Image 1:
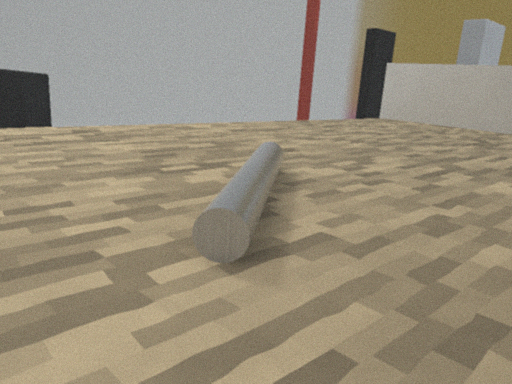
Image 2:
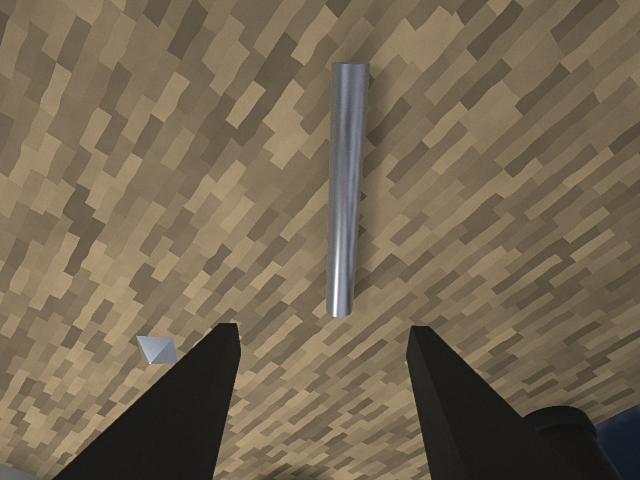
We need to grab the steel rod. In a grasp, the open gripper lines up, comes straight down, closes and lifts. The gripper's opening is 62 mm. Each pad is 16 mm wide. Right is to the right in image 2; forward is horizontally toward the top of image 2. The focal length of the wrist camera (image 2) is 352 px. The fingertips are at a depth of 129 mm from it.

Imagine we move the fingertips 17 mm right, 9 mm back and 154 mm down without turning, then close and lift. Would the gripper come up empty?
Yes.

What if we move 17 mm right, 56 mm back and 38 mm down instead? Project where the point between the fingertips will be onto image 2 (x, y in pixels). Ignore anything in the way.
[355, 362]

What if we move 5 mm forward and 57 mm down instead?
[324, 247]

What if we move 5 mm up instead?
[323, 349]

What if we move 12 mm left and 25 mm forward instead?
[288, 283]

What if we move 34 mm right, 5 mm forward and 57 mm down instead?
[391, 247]

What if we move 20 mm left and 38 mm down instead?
[279, 277]

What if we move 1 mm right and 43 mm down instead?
[325, 271]

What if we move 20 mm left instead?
[270, 338]
